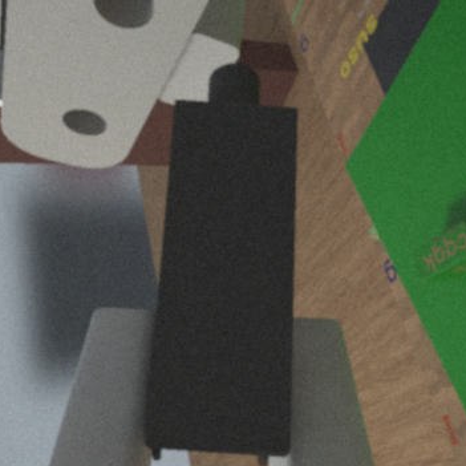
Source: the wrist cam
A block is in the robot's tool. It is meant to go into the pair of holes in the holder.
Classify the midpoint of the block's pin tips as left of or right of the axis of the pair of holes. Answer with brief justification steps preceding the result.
Leading end at (228, 138), pair of holes at (101, 73)
Gap along the axis ≈ 6.0 mm
Pushed straight in, it lands at (229, 105)
Its miss has a component of 130.1 px right
Scale that way ≈ 6.53 px/mm
Offset = 130.1 / 6.53 = 19.9 mm
=> right
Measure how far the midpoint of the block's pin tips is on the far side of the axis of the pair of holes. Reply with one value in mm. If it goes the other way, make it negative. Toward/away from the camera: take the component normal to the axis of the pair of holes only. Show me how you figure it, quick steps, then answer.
Leading end at (228, 138), pair of holes at (101, 73)
Gap along the axis ≈ 6.0 mm
Pushed straight in, it lands at (229, 105)
Its miss has a component of 16.1 px farther from the camera
Scale that way ≈ 4.28 px/mm
Offset = 16.1 / 4.28 = 3.8 mm
=> 3.8
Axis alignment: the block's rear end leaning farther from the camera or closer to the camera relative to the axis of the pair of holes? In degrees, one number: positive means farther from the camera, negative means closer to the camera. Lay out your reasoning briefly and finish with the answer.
If it were straight, the block would be seen about 57° from end-on
It's seen about 57° from end-on
Its rear end leans 57 - 57 = 0°
=> 0
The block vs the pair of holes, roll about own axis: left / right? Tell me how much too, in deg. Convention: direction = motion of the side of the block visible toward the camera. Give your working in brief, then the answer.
Across its leading end, its midline runs from (207, 137) to (248, 139)
Matched to the pair of holes, that would run from (209, 132) to (246, 144)
So it's rolled about 22° left
=> left, 22°
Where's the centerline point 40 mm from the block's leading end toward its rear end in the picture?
(213, 393)
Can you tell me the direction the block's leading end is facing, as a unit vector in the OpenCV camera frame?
[0.06, -0.97, 0.24]
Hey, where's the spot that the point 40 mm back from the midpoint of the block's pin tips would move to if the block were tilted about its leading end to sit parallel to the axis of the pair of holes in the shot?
(218, 394)
